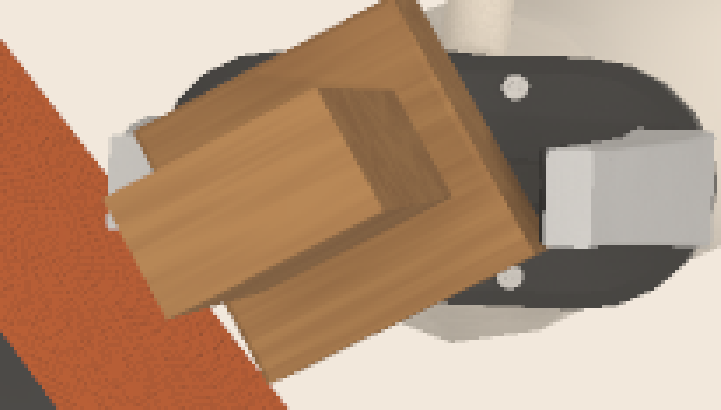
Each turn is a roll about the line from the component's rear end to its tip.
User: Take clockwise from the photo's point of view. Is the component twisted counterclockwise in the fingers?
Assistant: yes
